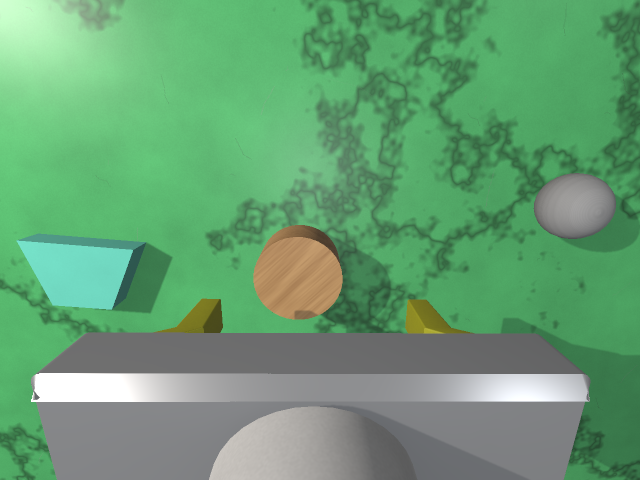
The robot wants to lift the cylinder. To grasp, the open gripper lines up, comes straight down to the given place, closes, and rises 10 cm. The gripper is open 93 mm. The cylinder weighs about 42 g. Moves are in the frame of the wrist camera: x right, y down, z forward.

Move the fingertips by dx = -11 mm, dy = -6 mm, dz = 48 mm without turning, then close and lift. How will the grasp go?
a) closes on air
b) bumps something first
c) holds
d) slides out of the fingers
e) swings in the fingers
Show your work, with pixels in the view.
Open fingertips: (227, 287) and (370, 288)
Their height above the table: 20 mm
Way in: clear.
The fingers overlap it by 10 mm from their tips.
Width at the pads: 53 mm
Once gripped, the pads press on it about 5° from head-on.
Weight: about 42 g
Center of mass: (299, 270), 10 mm horizontally from the middle of where it's gripped
The pads can hold that.
Answer: c
